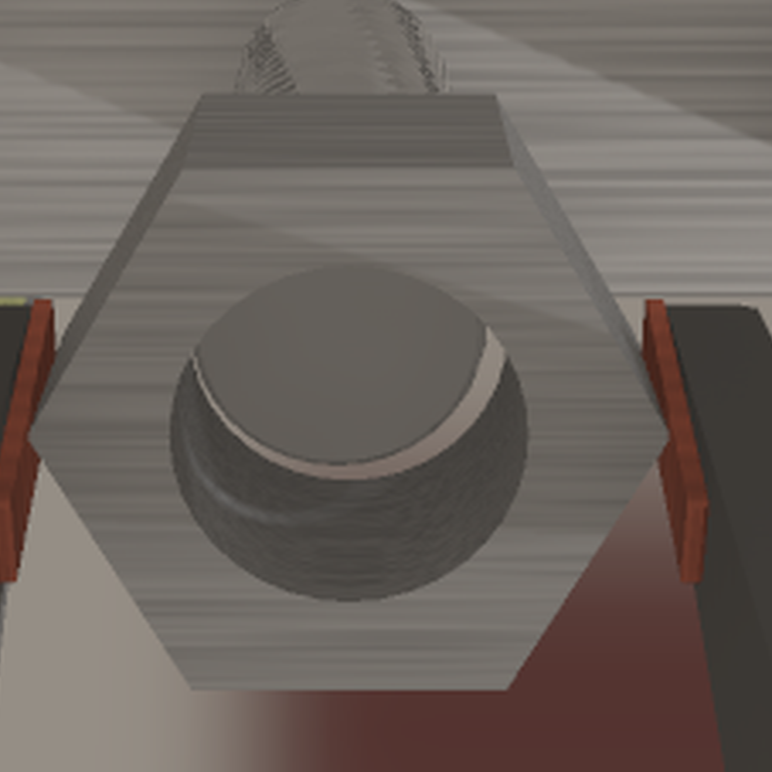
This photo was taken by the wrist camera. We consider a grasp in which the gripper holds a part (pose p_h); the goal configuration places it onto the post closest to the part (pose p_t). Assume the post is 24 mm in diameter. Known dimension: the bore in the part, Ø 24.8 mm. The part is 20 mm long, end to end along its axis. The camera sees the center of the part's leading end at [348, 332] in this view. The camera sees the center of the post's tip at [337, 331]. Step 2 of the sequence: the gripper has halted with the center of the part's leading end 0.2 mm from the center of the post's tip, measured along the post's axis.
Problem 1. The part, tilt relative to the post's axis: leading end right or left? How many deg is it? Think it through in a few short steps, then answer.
Leading end at [348, 332]
20 mm back along its center line: [348, 434]
If it were straight, that would be at [348, 434]
The difference has a component of 0.0 px left
At about 14.48 px/mm, that's 0.0 / 14.48 = 0.0 mm
Its rear end leans asin(0.0 / 20) = 0° that way
Answer: 0°
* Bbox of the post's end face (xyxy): [199, 199, 476, 460]
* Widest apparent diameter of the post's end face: 278 px
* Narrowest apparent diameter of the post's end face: 262 px
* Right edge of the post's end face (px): [477, 332]
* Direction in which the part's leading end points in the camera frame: [0.00, -0.22, 0.98]
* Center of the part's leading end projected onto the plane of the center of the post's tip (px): [348, 331]
